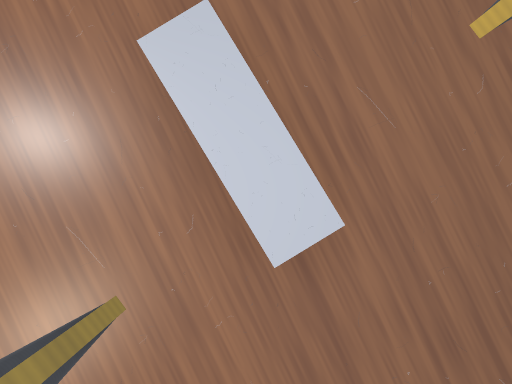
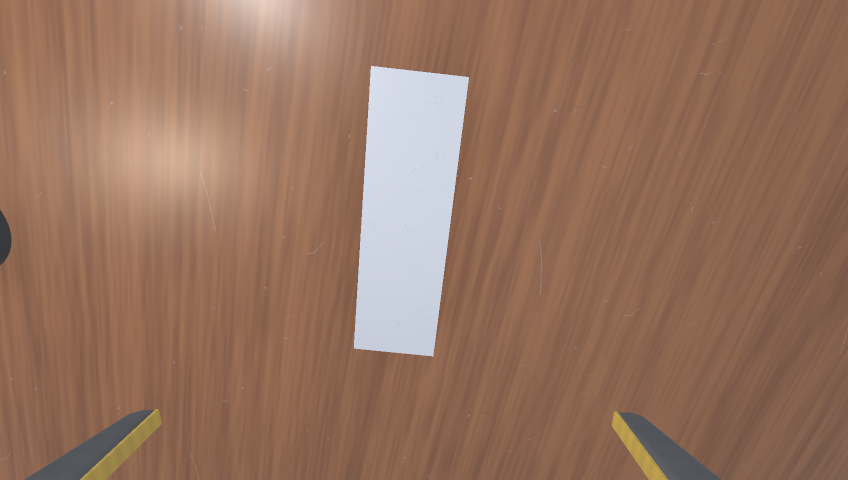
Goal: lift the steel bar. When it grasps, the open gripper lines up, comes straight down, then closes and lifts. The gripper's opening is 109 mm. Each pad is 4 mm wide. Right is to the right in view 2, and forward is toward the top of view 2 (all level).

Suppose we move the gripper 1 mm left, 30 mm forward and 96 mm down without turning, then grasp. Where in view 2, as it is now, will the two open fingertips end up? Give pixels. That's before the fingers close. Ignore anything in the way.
(297, 220) and (515, 220)

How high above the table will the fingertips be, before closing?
18 mm

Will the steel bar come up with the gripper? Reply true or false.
true
